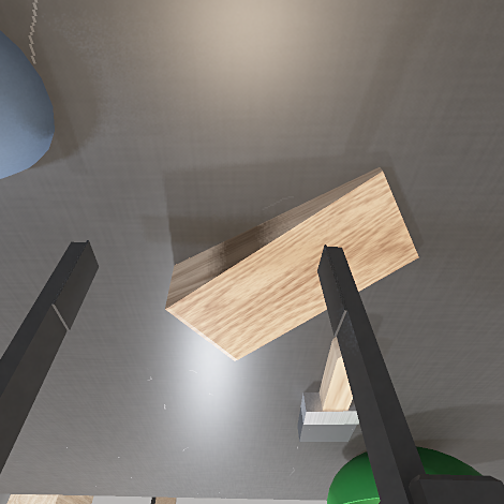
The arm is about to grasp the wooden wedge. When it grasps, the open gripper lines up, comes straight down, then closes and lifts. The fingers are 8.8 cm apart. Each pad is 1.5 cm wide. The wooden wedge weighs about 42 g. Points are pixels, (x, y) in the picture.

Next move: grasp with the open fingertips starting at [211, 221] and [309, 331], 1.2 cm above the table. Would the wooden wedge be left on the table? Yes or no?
No
